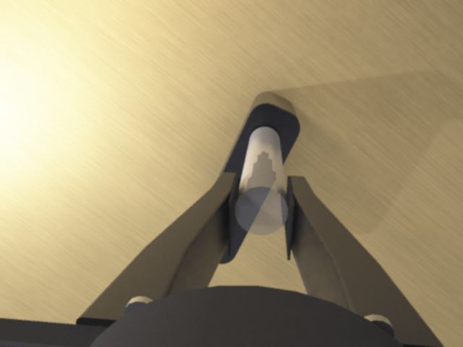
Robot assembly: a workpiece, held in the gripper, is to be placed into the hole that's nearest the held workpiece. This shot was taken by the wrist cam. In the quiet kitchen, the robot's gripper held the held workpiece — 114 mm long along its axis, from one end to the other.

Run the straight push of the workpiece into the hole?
Yes. It's lined up and straight, so guide it straight in.
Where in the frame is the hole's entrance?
(264,140)
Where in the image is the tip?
(264,141)
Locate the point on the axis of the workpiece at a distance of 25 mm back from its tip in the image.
(264,151)
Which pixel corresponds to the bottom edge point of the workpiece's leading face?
(264,154)
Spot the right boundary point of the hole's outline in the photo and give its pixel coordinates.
(280,140)
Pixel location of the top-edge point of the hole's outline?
(265,124)
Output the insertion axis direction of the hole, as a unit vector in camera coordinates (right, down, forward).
[0.09, -0.31, 0.95]
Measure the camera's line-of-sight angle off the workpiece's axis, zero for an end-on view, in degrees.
13
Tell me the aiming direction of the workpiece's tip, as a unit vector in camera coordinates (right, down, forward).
[0.09, -0.30, 0.95]
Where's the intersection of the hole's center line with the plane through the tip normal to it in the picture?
(264,141)
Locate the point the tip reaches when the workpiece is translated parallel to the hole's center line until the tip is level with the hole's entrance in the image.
(264,140)
